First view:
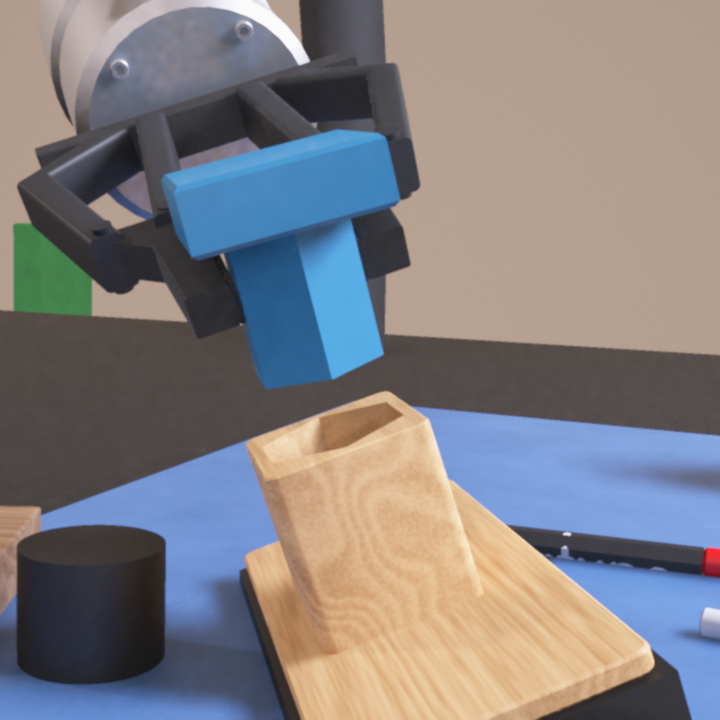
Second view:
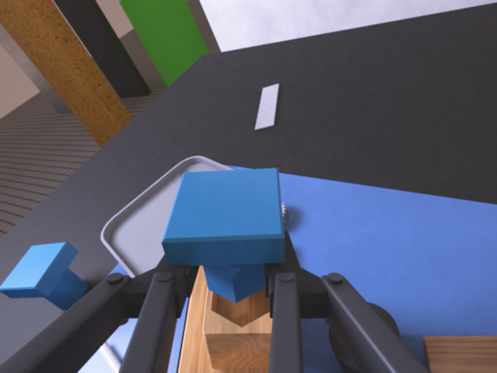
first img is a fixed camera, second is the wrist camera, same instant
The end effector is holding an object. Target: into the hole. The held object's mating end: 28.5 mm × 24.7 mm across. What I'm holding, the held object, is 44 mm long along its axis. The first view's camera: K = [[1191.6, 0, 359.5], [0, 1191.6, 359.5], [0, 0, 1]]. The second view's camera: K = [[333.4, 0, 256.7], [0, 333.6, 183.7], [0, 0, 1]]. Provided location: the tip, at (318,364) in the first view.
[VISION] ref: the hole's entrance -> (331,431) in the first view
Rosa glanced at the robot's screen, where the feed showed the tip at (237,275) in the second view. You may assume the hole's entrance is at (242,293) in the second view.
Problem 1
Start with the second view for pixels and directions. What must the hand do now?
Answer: Swing the object's tail end 2.8° to the right and 4.7° nearer to the camera, pivoting on its tip. Move the object 1.8 mm to the right. Then slide it straight in.
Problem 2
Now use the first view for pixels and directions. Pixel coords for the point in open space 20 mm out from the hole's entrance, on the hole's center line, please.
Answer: (301,341)
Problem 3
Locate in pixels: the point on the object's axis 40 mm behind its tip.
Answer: (269,173)
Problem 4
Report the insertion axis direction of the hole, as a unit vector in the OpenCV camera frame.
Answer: [0.30, 0.93, 0.19]
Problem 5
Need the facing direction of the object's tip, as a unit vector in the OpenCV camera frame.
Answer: [0.23, 0.94, 0.25]
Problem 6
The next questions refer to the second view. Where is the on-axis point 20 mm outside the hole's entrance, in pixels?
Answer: (241,268)
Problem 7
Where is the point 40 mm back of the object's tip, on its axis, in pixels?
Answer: (227,206)
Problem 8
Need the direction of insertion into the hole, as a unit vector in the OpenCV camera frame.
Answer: [0.00, 0.76, 0.65]
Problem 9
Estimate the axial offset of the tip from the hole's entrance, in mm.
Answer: 14.3 mm
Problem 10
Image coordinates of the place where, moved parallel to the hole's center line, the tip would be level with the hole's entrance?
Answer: (238,292)
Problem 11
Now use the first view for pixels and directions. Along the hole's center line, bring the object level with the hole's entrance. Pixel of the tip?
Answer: (340,428)
